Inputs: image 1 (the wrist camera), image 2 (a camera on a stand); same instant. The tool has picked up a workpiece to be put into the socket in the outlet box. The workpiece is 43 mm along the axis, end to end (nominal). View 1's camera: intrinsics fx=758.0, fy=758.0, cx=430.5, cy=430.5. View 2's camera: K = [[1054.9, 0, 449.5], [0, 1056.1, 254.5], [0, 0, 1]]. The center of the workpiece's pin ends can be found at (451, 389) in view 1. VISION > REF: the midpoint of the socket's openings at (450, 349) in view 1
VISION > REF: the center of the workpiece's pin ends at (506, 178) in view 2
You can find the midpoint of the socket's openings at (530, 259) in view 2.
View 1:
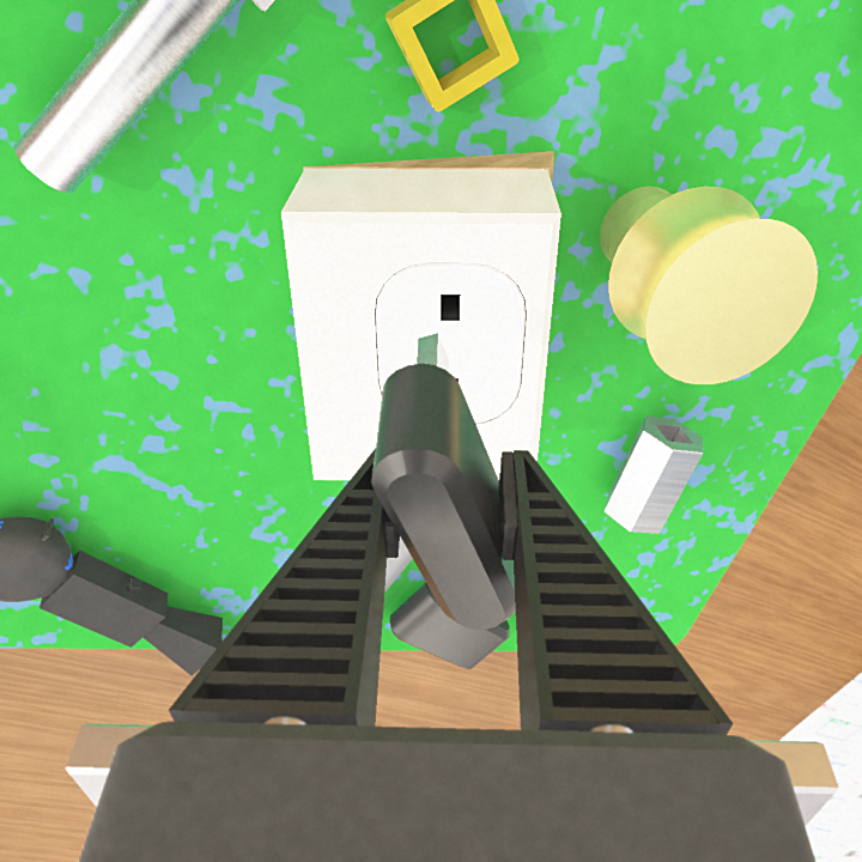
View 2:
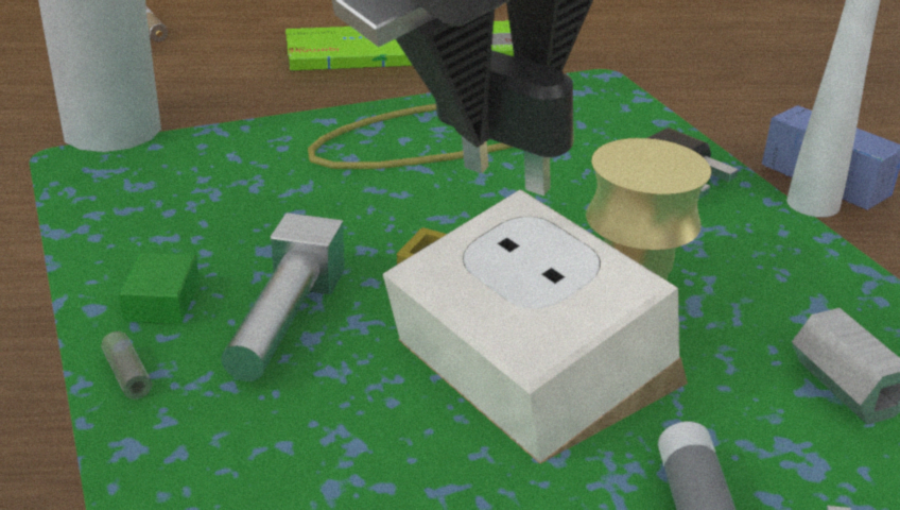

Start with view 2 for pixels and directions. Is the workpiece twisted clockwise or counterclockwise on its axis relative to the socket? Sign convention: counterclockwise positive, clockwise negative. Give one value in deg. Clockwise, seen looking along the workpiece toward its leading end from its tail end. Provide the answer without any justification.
19
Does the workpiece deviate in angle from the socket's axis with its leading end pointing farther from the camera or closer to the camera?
farther
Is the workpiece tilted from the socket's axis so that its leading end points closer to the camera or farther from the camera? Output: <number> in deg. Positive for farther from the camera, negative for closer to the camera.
5
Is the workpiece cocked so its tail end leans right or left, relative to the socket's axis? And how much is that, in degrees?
4° right
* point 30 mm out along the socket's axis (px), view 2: (520, 185)
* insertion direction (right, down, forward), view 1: [0.03, -0.58, 0.81]
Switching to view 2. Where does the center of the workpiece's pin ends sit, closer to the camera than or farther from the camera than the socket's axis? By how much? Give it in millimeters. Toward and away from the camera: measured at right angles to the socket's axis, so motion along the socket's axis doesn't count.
6.1 mm farther
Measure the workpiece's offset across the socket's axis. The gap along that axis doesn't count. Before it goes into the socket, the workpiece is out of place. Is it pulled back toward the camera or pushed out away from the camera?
Pushed out
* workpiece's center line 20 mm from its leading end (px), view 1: (451, 459)
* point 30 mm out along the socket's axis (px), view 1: (448, 422)
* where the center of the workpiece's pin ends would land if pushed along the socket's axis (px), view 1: (452, 322)
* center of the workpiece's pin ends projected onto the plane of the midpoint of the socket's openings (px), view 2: (517, 249)
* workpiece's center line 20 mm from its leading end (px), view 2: (503, 127)
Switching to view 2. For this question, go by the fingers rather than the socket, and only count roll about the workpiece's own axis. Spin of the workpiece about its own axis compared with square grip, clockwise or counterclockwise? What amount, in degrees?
19° counterclockwise
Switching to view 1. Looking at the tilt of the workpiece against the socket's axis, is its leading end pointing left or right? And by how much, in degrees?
0°
